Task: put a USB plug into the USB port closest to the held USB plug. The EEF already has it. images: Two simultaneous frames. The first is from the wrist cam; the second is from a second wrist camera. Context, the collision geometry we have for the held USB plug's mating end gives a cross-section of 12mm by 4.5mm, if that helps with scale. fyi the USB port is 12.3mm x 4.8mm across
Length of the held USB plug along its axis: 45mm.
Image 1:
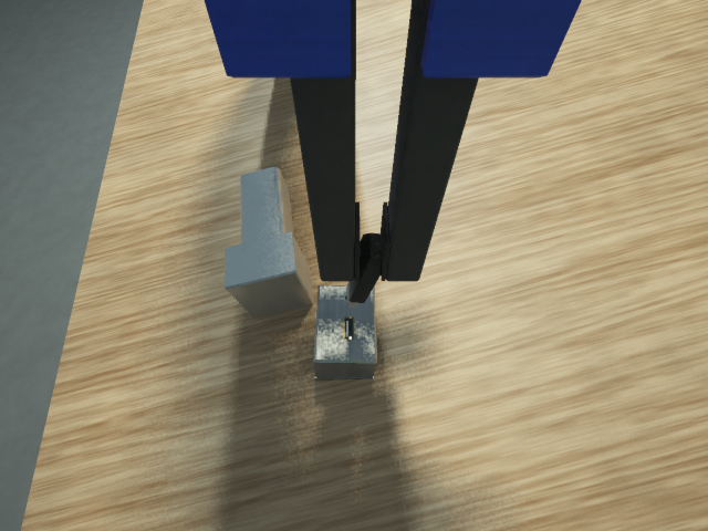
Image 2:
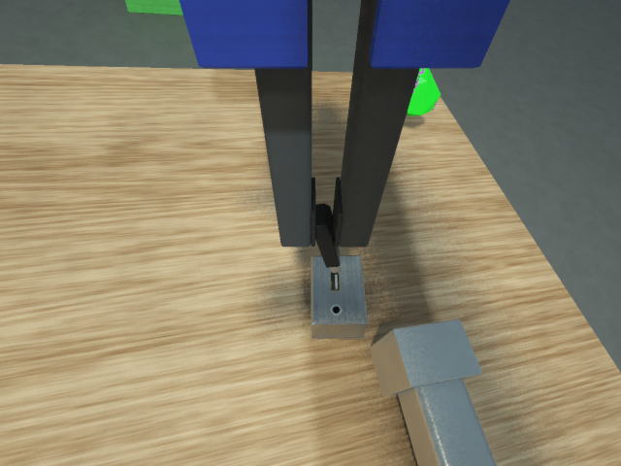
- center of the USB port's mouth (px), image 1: (348, 328)
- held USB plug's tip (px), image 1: (351, 296)
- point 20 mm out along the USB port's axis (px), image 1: (350, 312)
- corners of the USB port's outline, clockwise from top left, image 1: (344, 317), (353, 317), (353, 339), (344, 338)
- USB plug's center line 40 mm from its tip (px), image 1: (372, 252)
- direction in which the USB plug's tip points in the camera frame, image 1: [-0.21, 0.50, 0.84]
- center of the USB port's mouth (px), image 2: (334, 281)
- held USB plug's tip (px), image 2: (336, 262)
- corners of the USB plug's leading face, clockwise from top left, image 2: (331, 253), (339, 252), (340, 272), (332, 273)
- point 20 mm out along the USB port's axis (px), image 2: (335, 267)
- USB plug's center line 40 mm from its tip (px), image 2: (322, 220)
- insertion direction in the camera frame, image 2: [0.05, 0.54, 0.84]
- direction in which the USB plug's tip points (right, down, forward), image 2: [0.21, 0.55, 0.81]
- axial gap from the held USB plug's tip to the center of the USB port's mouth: 32 mm
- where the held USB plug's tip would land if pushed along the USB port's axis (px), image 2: (335, 286)
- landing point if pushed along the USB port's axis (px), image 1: (349, 322)

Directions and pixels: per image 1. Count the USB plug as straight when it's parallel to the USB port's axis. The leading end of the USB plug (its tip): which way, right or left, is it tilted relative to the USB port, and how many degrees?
Left, 10°

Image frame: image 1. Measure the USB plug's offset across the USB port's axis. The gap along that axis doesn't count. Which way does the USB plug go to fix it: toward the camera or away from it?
Toward the camera, 3 mm.

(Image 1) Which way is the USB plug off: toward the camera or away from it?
Away from the camera, 3 mm.

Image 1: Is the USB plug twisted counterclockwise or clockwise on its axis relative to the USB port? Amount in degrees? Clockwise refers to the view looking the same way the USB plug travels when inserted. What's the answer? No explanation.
0°

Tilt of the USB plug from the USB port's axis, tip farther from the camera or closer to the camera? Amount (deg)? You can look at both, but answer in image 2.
0°
